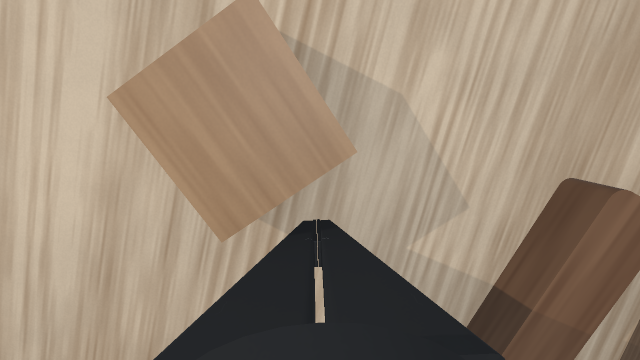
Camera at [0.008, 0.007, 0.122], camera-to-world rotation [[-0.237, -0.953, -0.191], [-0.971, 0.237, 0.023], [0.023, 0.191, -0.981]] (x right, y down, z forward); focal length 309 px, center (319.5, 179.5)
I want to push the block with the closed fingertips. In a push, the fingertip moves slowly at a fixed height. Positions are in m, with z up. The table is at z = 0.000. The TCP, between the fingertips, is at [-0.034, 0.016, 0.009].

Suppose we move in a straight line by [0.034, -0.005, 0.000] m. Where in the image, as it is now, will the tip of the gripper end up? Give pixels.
[309, 142]

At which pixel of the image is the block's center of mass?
[247, 124]

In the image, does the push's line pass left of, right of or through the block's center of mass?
Right of it

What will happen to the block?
It slides, and turns counterclockwise by about 15° (seen from above).
